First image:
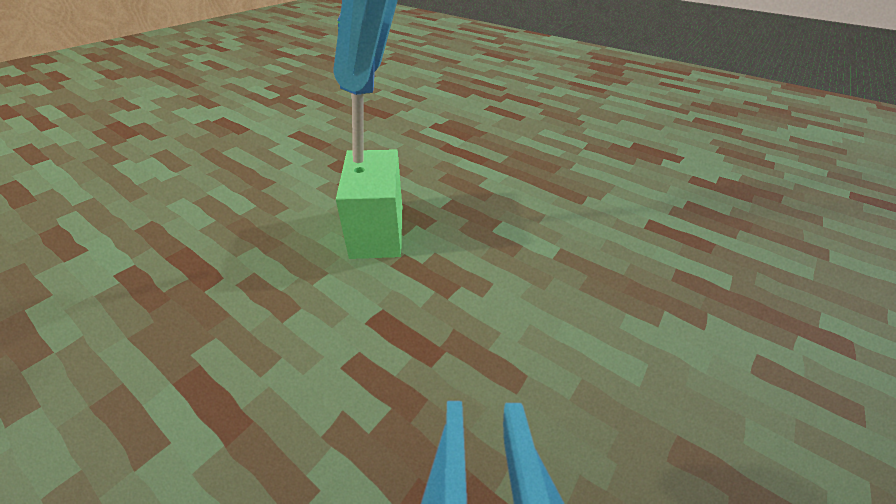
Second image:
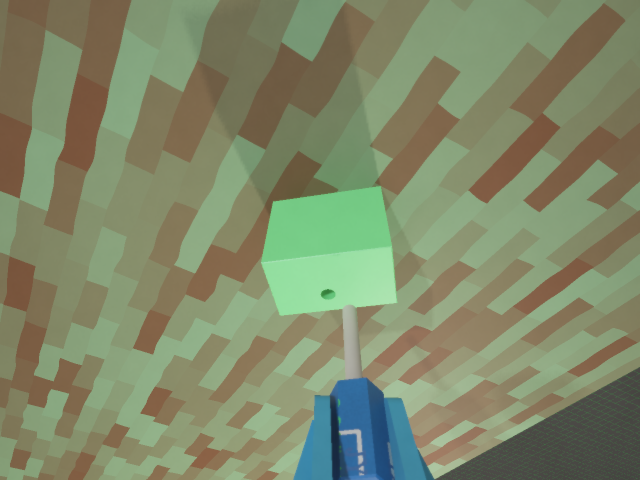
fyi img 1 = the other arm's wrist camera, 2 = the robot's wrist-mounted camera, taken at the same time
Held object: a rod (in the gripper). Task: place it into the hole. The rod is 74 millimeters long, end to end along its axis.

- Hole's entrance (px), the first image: [359, 170]
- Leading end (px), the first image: [358, 160]
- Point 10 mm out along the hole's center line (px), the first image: [357, 155]
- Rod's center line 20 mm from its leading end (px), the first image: [357, 128]
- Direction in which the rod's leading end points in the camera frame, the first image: [-0.15, 0.71, 0.69]
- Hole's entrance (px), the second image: [328, 294]
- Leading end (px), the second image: [349, 309]
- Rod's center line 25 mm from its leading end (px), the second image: [352, 354]
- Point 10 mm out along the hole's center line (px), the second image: [328, 311]
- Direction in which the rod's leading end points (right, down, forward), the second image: [0.02, -0.50, 0.86]
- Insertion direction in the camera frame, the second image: [0.02, -0.62, 0.79]
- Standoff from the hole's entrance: 1.18 cm
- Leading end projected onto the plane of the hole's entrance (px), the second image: [348, 289]
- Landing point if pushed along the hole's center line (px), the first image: [360, 178]

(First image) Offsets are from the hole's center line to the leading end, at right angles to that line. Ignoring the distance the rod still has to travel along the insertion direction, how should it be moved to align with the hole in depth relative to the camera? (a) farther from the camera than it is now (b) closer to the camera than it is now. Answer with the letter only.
a

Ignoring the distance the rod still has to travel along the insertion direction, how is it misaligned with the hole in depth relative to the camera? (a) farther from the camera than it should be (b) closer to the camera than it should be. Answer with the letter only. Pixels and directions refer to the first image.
b

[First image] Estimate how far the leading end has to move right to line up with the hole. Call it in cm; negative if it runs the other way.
0.00

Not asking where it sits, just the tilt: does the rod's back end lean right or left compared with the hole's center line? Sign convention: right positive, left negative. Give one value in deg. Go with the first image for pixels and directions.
7

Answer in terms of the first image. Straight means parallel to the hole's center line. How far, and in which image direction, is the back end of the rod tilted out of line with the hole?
7° to the right

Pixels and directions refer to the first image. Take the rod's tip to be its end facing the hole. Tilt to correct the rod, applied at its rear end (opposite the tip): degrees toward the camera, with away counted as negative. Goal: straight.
-3°

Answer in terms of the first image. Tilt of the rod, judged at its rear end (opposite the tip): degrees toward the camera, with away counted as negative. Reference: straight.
3°
